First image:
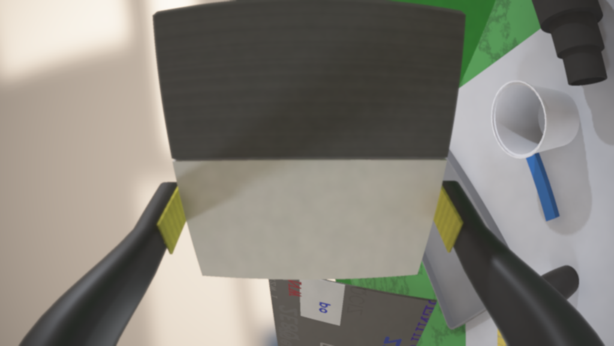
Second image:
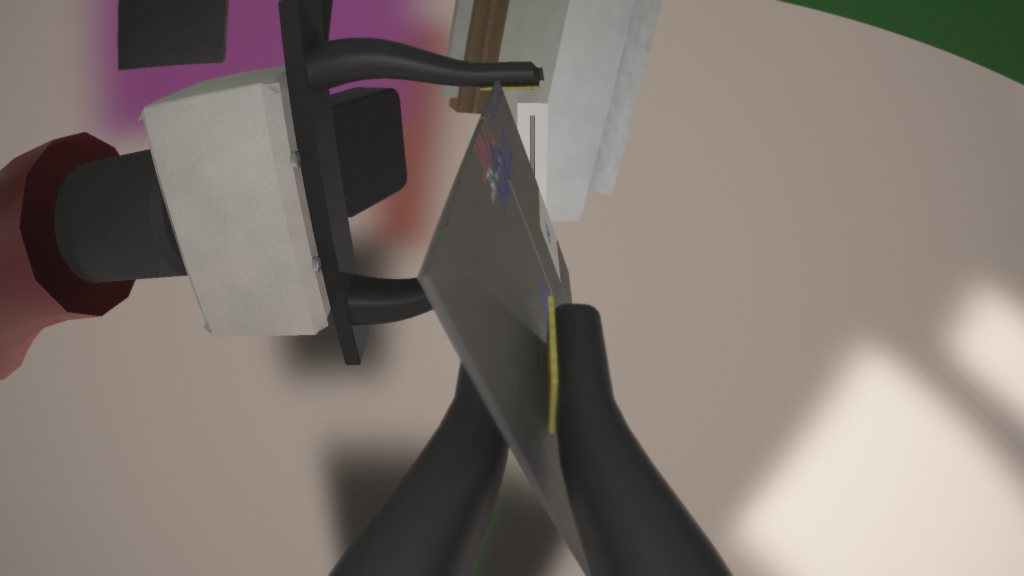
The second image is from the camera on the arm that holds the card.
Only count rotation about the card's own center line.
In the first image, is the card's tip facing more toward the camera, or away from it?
Toward

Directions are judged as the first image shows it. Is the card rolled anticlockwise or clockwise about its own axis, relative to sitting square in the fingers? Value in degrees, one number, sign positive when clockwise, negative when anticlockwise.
19

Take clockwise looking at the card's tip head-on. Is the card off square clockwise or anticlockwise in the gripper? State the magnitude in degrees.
Clockwise, 19°
